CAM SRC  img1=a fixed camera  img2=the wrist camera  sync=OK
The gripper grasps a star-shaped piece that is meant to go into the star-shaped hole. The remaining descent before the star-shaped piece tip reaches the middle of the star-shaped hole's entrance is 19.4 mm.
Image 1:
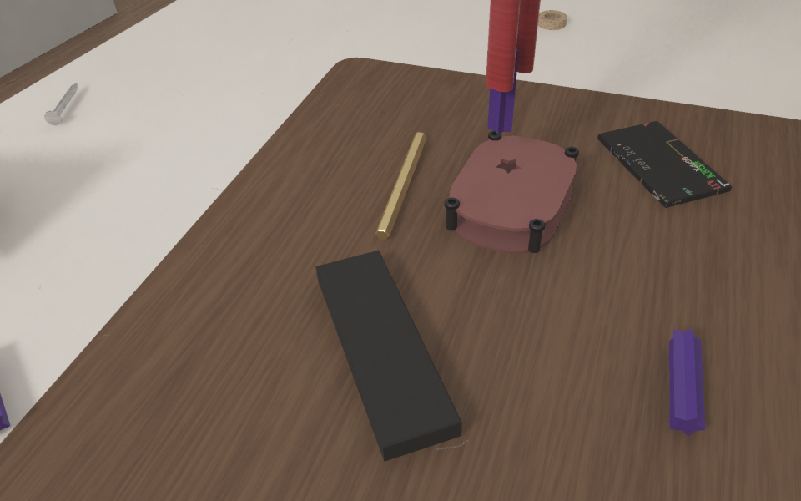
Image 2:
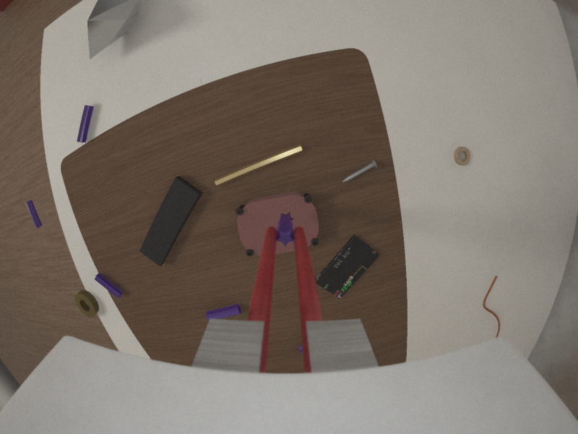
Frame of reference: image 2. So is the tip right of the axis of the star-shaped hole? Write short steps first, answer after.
Tip at (285, 219), star-shaped hole at (286, 218)
Gap along the axis ≈ 19.4 mm
Pushed straight in, it lands at (285, 212)
Its miss has a component of 1.4 px left
Scale that way ≈ 1.19 px/mm
Offset = 1.4 / 1.19 = 1.2 mm
So: no
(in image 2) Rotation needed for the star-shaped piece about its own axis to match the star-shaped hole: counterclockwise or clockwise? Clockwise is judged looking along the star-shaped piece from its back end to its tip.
counterclockwise
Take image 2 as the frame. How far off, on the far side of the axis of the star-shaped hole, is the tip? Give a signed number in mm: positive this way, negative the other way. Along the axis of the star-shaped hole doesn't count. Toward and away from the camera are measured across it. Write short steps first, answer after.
Image 2: tip at (285, 219), star-shaped hole at (286, 218)
Image 1: tip at (500, 128), star-shaped hole at (508, 165)
Let g be the gap along the axis, d the offset away from image 2's camera, and s the offset to the right in image 2
s ≈ -1.2 mm
In image 2 it looks 0.7 mm out along the axis: 0.29 g + 0.96 d + 0.01 s = 0.7
In image 1 it looks 16.4 mm out along the axis: 0.81 g - 0.25 d + 0.53 s = 16.4
Solving: g = 19.4 mm, d = -5.1 mm
So: -5.1
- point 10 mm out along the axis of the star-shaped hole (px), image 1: (509, 147)
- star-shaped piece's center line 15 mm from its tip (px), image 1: (502, 99)
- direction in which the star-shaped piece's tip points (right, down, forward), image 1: [0.03, 0.73, 0.68]
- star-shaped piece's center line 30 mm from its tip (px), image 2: (285, 233)
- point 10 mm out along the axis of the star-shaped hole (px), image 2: (286, 222)
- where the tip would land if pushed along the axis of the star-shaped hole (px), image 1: (497, 163)
